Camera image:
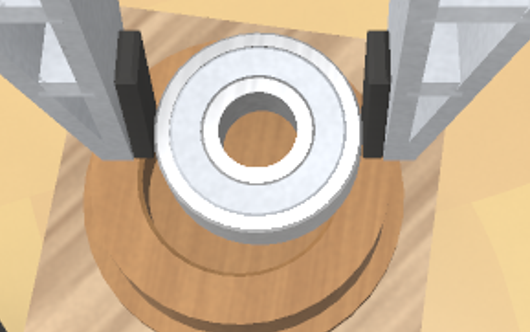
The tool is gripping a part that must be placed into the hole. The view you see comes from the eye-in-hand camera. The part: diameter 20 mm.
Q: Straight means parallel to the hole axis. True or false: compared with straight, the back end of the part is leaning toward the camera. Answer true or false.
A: true
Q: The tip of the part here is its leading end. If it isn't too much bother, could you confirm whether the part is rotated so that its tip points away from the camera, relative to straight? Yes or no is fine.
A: Yes
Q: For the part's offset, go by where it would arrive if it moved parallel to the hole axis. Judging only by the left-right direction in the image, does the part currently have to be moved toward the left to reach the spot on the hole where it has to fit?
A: Yes
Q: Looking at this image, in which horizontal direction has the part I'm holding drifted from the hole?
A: To the right.
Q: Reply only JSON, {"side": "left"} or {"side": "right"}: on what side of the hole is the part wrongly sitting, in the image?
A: {"side": "right"}
